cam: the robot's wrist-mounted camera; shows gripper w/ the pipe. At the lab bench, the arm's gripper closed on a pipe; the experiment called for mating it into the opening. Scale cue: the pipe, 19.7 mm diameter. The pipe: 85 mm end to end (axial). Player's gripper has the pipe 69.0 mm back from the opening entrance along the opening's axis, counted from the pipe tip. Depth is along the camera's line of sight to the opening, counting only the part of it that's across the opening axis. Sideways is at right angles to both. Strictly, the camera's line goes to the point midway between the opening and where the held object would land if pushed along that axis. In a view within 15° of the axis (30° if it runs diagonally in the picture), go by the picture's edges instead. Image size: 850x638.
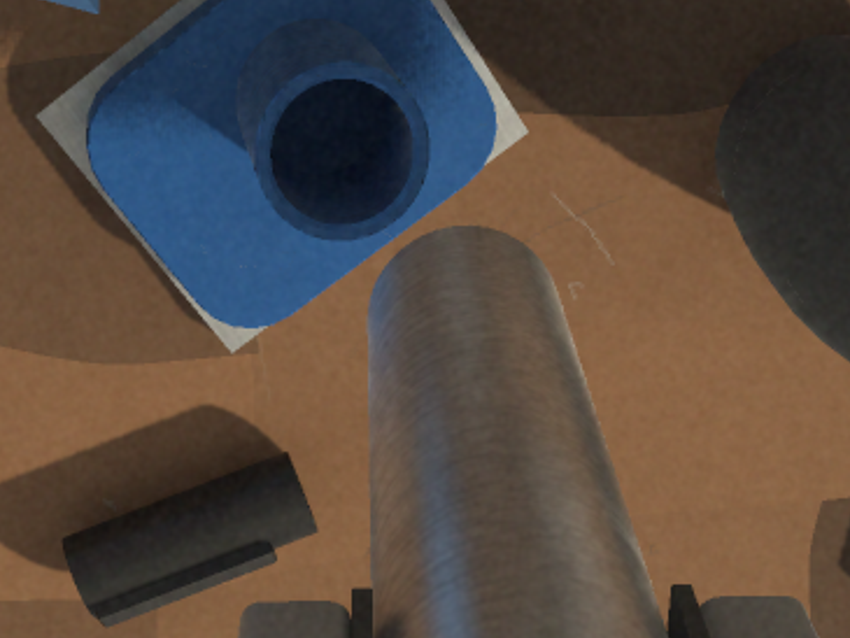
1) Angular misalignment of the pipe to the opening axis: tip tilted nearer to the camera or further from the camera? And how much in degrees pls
Further, 5 degrees
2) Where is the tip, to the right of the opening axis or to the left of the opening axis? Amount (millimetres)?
Right, 2.8 mm
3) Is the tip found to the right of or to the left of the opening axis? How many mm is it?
Right, 2.8 mm
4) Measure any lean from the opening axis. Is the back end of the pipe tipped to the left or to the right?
left
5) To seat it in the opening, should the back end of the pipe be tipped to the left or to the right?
right
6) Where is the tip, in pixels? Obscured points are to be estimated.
(463, 320)
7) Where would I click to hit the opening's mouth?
(343, 154)
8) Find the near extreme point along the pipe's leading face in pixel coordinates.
(418, 237)
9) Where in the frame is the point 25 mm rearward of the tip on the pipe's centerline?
(479, 418)
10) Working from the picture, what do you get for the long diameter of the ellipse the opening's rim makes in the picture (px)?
148 px
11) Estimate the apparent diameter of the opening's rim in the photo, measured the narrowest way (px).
142 px
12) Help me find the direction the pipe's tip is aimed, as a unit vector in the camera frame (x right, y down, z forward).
[-0.02, -0.52, 0.86]
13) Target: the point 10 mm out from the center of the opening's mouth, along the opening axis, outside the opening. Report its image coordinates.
(354, 174)
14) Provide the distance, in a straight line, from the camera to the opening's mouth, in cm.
23.2 cm
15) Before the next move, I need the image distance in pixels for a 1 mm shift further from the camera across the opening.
7.2
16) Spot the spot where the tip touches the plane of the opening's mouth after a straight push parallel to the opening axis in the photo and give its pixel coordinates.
(361, 146)
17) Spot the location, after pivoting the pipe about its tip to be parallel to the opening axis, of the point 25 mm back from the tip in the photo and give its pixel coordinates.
(521, 419)
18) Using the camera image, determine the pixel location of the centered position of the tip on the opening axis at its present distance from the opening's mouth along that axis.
(438, 332)
